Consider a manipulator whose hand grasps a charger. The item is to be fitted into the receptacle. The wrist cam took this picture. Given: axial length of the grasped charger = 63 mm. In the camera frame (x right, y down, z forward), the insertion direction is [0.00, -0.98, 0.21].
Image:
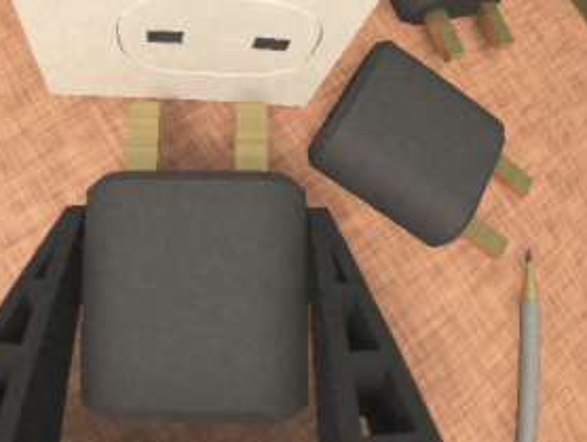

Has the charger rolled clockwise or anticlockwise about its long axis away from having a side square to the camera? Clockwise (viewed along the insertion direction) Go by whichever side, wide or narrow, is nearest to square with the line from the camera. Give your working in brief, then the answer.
Across its leading end, its midline runs from [131, 104] to [266, 104]
Square to the camera, that would run from [130, 102] to [266, 106]
So it's rolled about 4° anticlockwise
Final answer: Anticlockwise

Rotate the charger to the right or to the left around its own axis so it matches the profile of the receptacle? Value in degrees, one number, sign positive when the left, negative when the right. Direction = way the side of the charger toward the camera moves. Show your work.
Across its leading end, its midline runs from [131, 104] to [266, 104]
Matched to the receptacle, that would run from [130, 101] to [265, 107]
So it's rolled about 8° to the left
Final answer: -8

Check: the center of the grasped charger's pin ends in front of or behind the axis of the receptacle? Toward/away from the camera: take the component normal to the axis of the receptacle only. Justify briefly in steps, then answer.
Leading end at [198, 104], receptacle at [218, 40]
Gap along the axis ≈ 11.7 mm
Pushed straight in, it lands at [200, 54]
Its miss has a component of 14.4 px away from the viewer
Scale that way ≈ 2.22 px/mm
Offset = 14.4 / 2.22 = 6.5 mm
Final answer: Behind

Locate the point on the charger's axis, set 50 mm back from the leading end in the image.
[193, 351]

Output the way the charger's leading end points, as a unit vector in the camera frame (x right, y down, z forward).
[0.00, -0.98, 0.21]

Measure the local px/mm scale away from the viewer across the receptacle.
2.3

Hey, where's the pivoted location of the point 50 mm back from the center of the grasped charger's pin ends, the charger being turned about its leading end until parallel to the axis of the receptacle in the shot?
[193, 351]

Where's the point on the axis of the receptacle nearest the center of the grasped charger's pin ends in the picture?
[217, 92]
